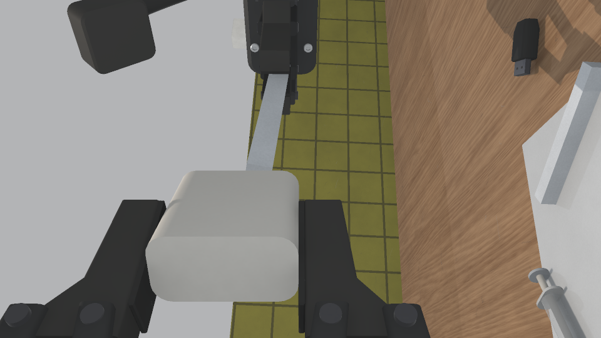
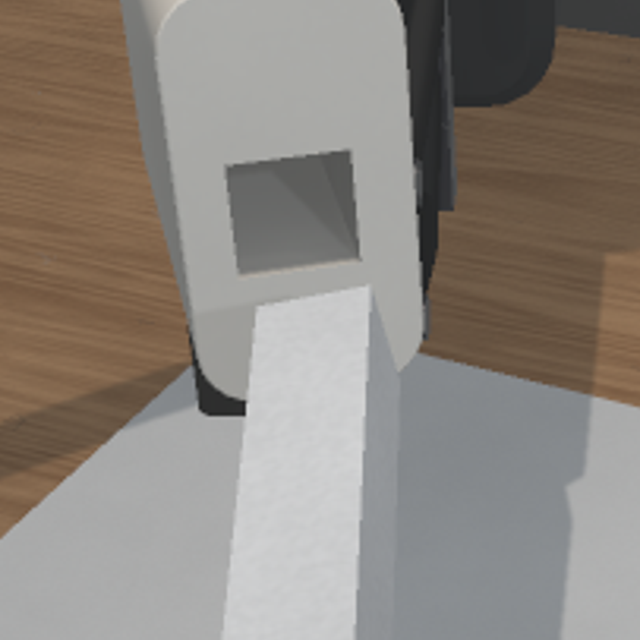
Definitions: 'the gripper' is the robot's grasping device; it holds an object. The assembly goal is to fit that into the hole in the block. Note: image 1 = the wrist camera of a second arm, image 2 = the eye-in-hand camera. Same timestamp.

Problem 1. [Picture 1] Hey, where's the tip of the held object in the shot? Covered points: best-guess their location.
[258, 175]
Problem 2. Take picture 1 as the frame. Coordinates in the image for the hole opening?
[244, 196]
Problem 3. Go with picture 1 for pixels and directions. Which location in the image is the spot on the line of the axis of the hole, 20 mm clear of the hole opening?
[251, 168]
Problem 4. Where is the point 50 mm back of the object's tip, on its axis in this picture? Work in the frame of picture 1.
[273, 100]
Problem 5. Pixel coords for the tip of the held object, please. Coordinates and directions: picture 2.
[329, 343]
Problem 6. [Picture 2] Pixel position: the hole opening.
[294, 215]
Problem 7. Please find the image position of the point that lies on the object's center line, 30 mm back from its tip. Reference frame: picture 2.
[311, 617]
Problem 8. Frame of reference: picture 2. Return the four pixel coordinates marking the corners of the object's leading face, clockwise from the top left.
[256, 306], [370, 285], [400, 380], [289, 400]
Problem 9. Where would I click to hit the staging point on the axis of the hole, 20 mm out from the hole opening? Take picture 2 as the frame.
[341, 350]
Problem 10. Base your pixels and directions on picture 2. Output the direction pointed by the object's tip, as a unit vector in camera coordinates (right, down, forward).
[-0.05, -0.71, 0.70]
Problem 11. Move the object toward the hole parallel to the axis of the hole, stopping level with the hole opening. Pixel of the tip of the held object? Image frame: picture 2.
[295, 247]
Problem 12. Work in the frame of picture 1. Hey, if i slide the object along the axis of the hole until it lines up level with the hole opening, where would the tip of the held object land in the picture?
[254, 196]
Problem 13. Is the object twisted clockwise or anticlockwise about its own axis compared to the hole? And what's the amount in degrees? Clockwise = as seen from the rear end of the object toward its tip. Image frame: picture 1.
anticlockwise, 10.9°
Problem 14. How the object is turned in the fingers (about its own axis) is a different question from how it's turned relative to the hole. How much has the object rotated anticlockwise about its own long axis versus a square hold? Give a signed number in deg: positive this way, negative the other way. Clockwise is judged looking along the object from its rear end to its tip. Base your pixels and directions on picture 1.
10.2
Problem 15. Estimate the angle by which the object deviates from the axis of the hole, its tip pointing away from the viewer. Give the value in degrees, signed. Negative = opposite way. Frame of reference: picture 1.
13.1
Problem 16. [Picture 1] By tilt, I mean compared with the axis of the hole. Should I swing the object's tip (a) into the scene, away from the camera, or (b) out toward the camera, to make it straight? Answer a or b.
b
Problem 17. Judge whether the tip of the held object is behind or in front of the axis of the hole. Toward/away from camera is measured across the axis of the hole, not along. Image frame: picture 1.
in front
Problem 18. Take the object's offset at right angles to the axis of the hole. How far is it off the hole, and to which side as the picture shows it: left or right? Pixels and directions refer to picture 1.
2.6 mm to the right
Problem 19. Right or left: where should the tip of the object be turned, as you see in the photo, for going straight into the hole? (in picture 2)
left
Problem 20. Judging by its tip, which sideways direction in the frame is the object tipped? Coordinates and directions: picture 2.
Right
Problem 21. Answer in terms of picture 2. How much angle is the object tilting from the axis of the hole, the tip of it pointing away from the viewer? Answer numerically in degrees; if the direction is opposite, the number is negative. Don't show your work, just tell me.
-0.6
